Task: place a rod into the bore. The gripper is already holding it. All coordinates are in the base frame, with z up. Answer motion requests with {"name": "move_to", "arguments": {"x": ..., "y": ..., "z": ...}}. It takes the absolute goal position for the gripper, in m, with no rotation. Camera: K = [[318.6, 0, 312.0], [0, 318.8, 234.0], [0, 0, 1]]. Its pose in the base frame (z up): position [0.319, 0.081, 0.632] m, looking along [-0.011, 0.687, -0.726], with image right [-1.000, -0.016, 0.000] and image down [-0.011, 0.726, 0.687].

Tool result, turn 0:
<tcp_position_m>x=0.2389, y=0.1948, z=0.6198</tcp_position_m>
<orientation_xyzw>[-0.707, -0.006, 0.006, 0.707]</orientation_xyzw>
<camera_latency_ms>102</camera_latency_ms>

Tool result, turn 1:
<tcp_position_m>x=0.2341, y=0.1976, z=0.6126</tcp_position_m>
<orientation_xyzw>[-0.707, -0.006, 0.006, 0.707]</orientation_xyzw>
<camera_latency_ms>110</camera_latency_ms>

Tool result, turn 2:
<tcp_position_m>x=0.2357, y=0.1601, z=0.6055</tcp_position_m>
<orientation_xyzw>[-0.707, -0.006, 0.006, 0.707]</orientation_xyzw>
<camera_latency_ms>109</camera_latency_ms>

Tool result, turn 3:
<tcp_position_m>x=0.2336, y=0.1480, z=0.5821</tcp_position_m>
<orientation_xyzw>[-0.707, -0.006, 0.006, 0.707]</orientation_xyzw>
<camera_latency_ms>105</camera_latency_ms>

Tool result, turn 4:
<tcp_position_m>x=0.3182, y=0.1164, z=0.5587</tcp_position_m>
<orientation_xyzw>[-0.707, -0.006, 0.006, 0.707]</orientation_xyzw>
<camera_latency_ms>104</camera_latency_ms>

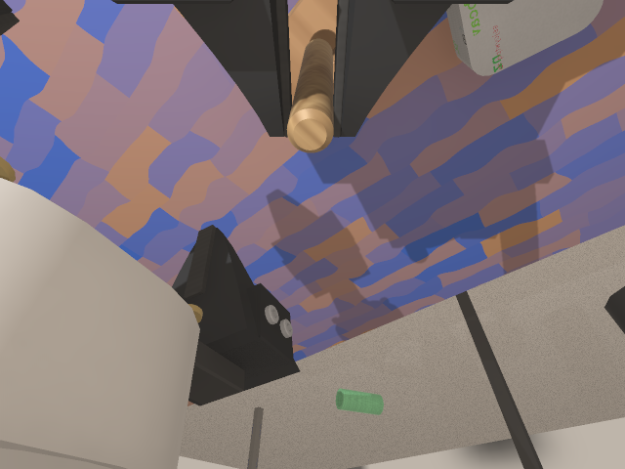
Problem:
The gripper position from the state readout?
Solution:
x=0.3182, y=0.1164, z=0.5587
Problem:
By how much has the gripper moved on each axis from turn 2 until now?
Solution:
x=0.0825, y=-0.0437, z=-0.0468
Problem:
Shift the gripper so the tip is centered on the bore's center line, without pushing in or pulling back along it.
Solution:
{"name": "move_to", "arguments": {"x": 0.3156, "y": 0.1175, "z": 0.5587}}
